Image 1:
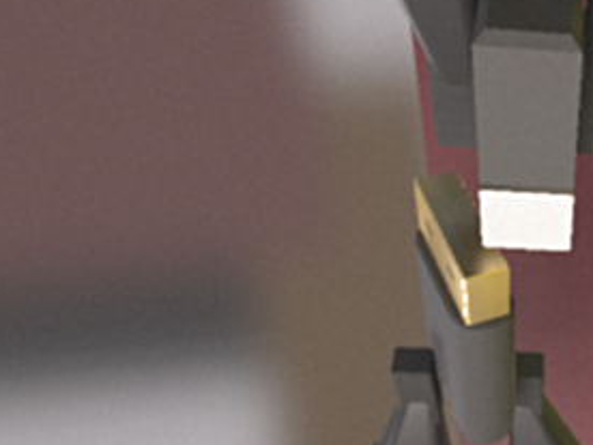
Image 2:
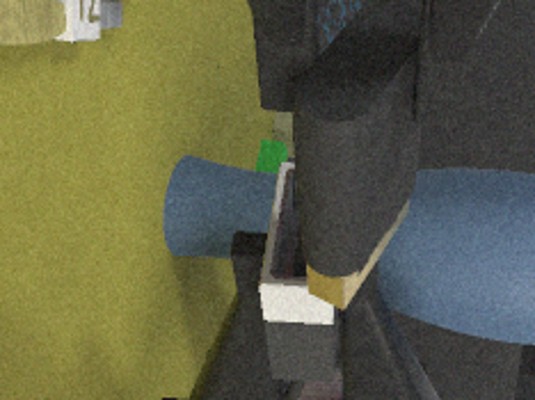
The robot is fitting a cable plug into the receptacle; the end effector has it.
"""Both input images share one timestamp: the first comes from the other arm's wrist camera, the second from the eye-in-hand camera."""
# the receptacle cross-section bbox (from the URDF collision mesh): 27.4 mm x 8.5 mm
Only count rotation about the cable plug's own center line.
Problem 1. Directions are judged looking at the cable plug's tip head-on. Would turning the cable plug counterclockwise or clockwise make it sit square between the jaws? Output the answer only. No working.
clockwise
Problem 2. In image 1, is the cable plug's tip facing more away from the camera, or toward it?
toward
